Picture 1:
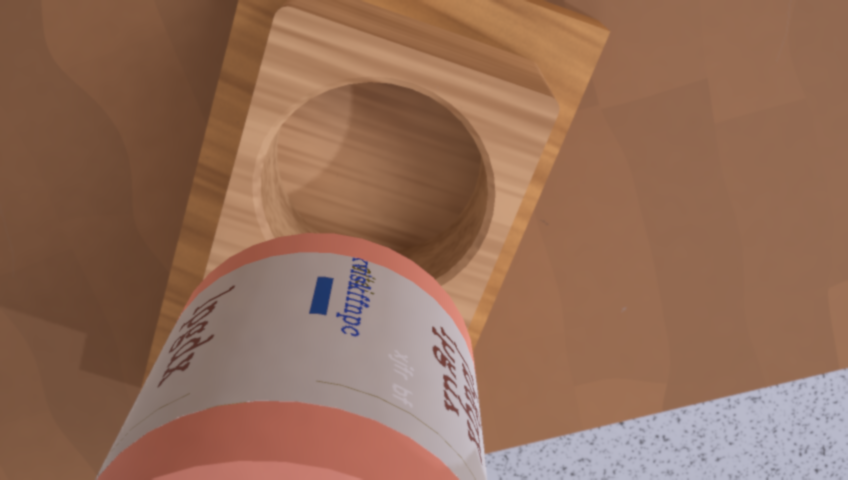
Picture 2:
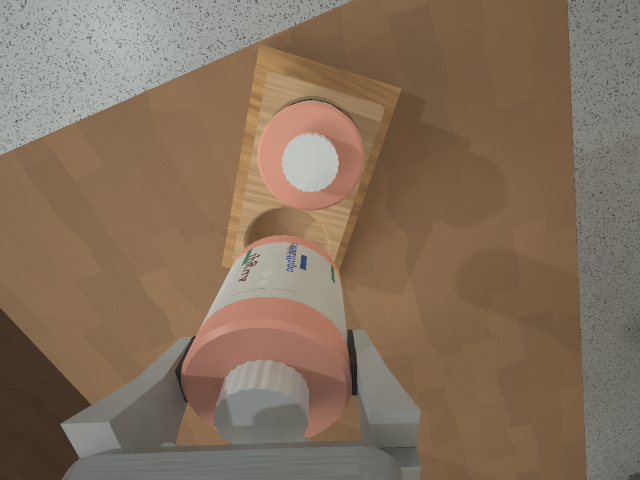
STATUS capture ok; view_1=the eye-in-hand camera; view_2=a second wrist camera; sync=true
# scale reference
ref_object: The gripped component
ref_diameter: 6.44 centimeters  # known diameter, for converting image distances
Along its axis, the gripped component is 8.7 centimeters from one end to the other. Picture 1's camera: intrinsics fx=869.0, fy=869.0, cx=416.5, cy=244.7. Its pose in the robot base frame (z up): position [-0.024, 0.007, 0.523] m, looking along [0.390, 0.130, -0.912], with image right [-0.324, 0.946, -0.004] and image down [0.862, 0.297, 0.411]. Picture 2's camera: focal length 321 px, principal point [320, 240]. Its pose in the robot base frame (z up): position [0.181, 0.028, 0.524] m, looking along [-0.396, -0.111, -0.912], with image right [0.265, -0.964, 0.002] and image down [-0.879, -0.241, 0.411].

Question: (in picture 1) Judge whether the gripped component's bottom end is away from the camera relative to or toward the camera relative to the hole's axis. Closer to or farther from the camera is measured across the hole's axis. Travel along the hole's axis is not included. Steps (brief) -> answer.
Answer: Picture 1: leading end at [324, 365], hole at [374, 196]
Picture 2: leading end at [285, 284], hole at [287, 247]
Let g be the gap along the axis, d the offset away from picture 1's camera, and s the offset to the right in picture 1
s ≈ -5.3 mm
In picture 1 it looks 37.6 mm out along the axis: 0.36 g + 0.93 d + 0.03 s = 37.6
In picture 2 it looks 21.2 mm out along the axis: 0.44 g - 0.89 d + 0.1 s = 21.2
Solving: g = 73.8 mm, d = 12.0 mm
Final answer: away
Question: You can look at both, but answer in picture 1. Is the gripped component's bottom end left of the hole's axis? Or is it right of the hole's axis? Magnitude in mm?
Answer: 5.3 mm left
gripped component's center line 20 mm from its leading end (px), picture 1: [314, 420]
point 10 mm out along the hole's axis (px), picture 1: [372, 209]
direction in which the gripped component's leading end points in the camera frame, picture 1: [0.00, -0.41, 0.91]
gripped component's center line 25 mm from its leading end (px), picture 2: [281, 310]
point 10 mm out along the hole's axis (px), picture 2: [285, 252]
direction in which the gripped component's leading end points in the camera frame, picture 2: [0.00, -0.41, 0.91]
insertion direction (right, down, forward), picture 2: [0.00, -0.41, 0.91]
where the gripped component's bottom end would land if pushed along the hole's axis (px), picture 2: [294, 234]
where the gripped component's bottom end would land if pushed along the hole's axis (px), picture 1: [349, 231]
